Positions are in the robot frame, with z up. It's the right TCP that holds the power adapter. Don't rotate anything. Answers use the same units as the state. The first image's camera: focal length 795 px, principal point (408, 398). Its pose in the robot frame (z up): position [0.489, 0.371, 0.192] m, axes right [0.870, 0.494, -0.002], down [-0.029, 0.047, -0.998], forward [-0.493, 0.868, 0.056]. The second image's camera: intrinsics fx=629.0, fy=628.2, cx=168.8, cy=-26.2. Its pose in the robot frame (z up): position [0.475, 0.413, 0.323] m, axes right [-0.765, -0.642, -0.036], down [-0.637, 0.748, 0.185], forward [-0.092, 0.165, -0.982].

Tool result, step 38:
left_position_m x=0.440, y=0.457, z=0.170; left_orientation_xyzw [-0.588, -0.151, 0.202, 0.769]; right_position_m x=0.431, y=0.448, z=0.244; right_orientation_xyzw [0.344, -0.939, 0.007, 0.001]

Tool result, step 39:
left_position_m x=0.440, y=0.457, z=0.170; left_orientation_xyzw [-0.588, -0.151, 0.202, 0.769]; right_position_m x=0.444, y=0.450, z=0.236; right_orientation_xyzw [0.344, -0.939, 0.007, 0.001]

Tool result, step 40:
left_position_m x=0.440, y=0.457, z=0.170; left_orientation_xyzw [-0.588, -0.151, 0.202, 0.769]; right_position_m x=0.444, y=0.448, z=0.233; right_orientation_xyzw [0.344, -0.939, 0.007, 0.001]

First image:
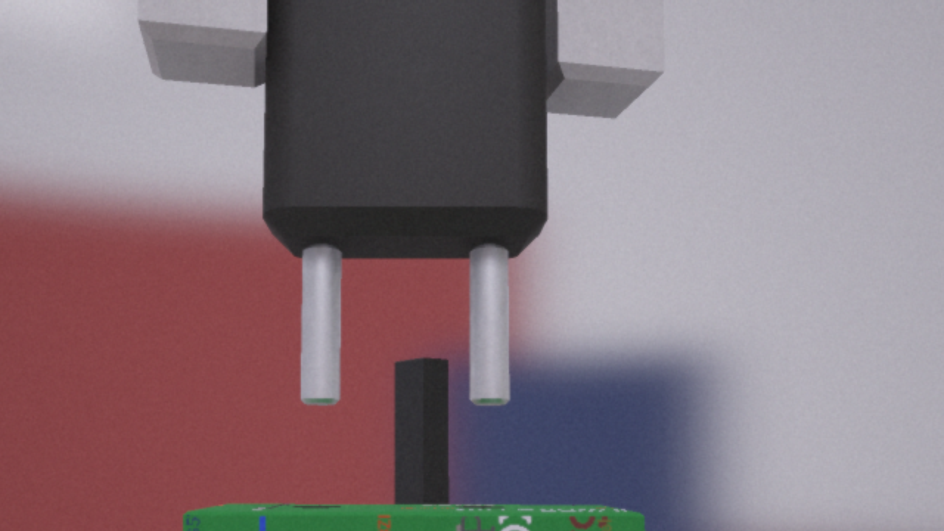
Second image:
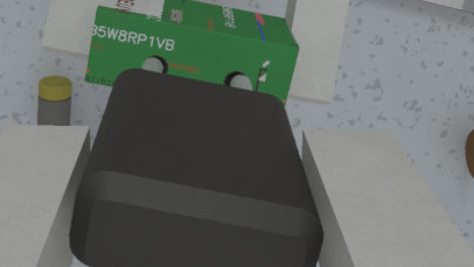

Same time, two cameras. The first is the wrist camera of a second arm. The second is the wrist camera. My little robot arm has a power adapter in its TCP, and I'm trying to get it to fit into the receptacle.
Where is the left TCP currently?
x=0.440, y=0.457, z=0.170

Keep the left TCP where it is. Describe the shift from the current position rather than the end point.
x=0.000, y=0.000, z=0.000
